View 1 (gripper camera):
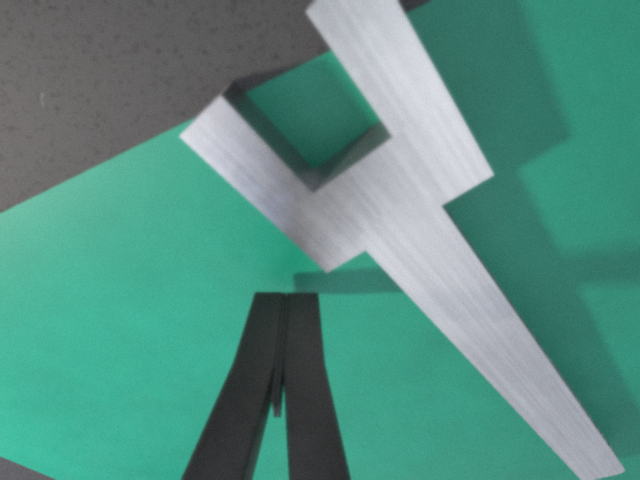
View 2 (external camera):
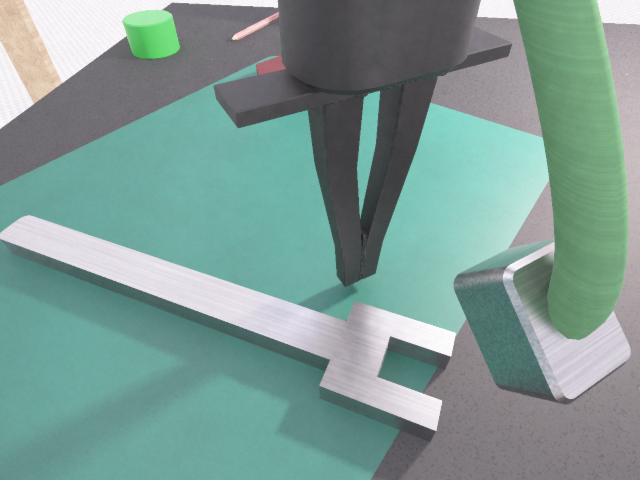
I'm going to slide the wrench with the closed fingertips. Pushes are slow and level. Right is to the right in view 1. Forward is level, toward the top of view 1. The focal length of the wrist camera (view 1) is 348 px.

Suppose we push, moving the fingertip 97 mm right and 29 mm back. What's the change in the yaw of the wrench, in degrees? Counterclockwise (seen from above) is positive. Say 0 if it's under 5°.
0
